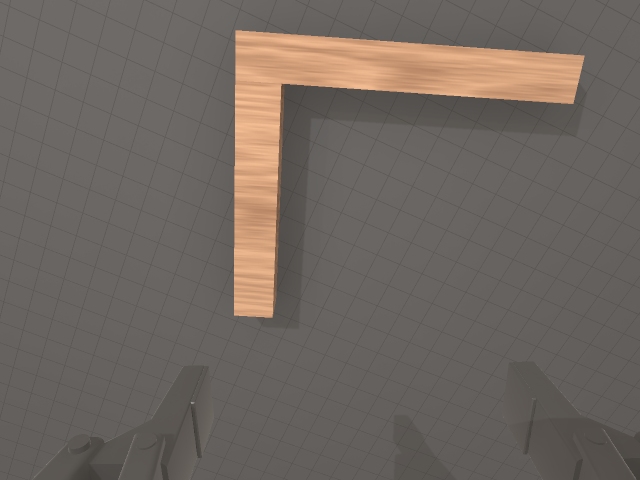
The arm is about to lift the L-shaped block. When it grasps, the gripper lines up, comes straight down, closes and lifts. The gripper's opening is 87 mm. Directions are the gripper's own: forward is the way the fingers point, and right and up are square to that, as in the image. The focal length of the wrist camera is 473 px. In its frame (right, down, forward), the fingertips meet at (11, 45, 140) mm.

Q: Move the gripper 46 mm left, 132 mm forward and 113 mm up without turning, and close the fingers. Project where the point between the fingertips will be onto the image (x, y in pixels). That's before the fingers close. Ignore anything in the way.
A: (244, 19)

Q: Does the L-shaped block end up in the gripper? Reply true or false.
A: false

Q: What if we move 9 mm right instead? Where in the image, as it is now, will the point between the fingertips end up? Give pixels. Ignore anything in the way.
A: (390, 389)

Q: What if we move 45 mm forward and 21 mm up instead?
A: (349, 265)
